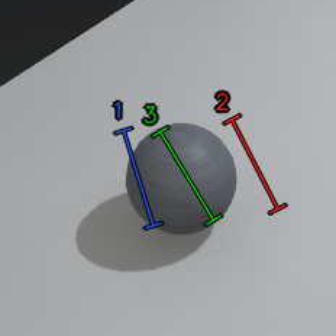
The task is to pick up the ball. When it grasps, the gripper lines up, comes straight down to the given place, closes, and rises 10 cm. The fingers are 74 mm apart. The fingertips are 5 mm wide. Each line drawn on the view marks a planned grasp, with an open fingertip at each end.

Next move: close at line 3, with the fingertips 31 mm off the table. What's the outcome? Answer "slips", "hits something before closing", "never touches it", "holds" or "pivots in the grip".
holds
